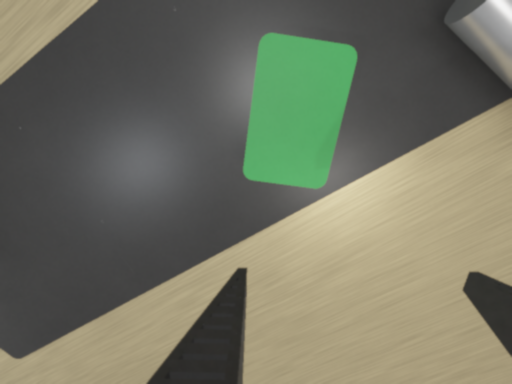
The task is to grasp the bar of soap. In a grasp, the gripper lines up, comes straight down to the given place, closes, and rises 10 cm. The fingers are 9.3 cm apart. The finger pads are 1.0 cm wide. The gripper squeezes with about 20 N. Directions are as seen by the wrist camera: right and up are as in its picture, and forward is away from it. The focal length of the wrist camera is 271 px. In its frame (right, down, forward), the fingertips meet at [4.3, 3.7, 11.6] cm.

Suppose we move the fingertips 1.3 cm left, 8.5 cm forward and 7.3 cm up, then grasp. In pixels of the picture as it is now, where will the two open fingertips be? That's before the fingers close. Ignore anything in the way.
[233, 142] and [358, 144]

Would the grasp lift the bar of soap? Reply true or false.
true

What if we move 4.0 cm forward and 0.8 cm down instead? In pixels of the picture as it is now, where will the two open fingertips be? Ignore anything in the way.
[249, 268] and [411, 271]

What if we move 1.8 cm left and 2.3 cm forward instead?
[214, 263] and [396, 266]

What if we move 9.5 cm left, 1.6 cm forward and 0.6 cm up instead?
[52, 254] and [244, 257]

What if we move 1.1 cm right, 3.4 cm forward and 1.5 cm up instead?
[268, 230] and [437, 233]
